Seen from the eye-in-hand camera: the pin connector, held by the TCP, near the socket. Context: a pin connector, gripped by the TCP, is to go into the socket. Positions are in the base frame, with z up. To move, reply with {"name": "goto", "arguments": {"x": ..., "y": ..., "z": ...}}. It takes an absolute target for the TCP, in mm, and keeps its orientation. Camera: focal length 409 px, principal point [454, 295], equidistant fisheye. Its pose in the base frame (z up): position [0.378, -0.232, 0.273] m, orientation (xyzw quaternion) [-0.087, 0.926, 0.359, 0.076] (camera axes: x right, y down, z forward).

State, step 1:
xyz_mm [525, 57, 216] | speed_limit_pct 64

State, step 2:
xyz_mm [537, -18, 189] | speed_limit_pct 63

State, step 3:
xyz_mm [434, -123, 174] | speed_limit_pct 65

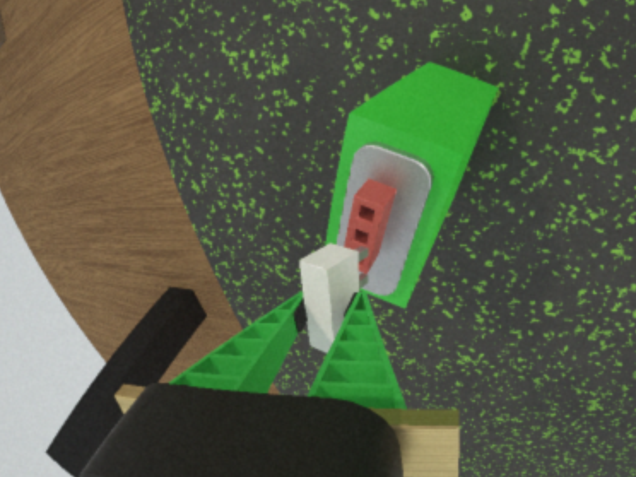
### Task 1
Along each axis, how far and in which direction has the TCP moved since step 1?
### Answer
[-91, -180, -42]
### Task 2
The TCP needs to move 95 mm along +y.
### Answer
{"name": "goto", "arguments": {"x": 434, "y": -28, "z": 174}}
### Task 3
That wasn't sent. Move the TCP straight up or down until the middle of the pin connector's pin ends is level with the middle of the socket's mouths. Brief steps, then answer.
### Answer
Now at [434, -123, 174]
Move by [0, 0, -9]
x: 434 + 0 = 434
y: -123 + 0 = -123
z: 174 - 9 = 165
So: {"name": "goto", "arguments": {"x": 434, "y": -123, "z": 165}}
